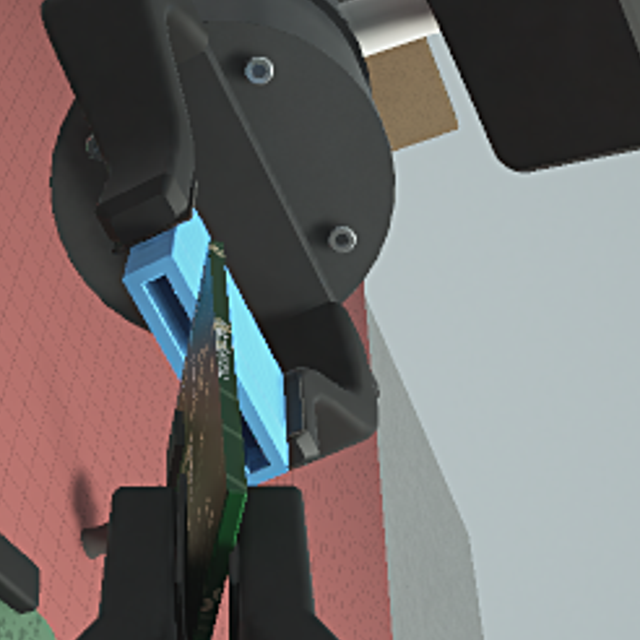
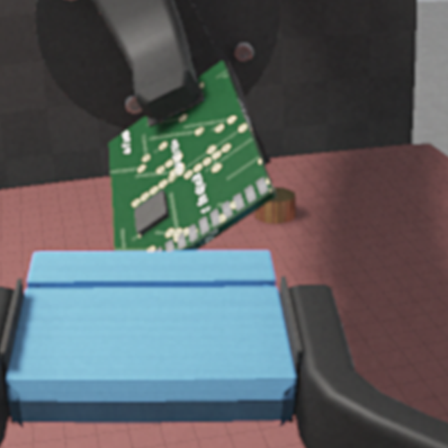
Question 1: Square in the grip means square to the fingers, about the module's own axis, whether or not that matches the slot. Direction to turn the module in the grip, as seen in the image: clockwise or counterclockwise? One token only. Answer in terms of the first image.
counterclockwise

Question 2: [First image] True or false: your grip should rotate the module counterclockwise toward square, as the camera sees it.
True

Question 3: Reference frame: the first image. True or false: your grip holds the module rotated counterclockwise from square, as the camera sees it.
False

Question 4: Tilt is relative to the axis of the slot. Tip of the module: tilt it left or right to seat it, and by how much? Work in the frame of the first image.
Right by 3.5°

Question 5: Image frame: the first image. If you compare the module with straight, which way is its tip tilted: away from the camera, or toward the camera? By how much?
Toward the camera, 2.3 degrees

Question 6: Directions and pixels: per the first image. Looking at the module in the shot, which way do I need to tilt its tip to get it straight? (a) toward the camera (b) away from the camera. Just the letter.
b

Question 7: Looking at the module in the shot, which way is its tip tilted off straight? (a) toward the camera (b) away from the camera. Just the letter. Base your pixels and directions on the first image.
a

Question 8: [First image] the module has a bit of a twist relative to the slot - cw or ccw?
cw

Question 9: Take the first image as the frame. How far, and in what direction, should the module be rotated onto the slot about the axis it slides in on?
37.2 degrees counterclockwise

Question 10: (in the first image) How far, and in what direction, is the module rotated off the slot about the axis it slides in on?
37.2 degrees clockwise

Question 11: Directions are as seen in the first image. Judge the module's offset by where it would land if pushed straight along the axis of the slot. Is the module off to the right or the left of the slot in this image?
The left

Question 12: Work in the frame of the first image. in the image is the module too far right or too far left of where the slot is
too far left

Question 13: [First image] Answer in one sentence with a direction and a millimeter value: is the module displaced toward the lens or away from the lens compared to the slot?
It is displaced 6 mm toward the lens.
